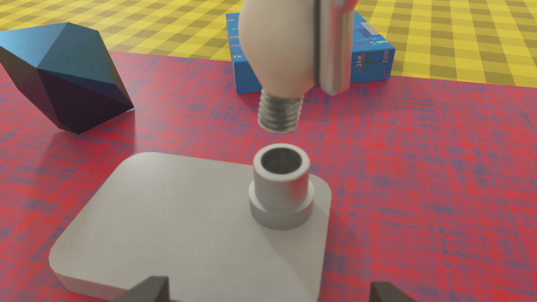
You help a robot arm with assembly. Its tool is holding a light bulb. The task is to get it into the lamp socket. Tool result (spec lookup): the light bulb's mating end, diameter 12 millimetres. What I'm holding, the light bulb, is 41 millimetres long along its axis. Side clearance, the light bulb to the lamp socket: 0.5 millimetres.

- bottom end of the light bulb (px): [277, 123]
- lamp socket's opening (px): [281, 160]
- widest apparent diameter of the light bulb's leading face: 39 px
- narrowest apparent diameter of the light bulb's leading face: 21 px
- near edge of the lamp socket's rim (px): [281, 174]
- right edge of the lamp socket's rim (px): [302, 160]
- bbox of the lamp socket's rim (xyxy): [260, 147, 302, 174]
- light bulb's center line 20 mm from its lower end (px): [288, 59]
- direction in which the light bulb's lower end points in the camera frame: [-0.14, 0.78, 0.61]
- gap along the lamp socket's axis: 12.7 mm
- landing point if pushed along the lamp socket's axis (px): [277, 156]

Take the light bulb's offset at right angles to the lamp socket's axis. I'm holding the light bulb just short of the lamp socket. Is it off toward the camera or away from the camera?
It's off away from the camera.

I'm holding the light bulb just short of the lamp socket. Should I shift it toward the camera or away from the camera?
I should shift it toward the camera.

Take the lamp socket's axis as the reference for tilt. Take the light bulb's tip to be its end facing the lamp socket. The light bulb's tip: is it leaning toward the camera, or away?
toward

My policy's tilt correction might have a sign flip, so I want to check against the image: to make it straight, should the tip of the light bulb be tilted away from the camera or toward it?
The tip should be tilted away from the camera.
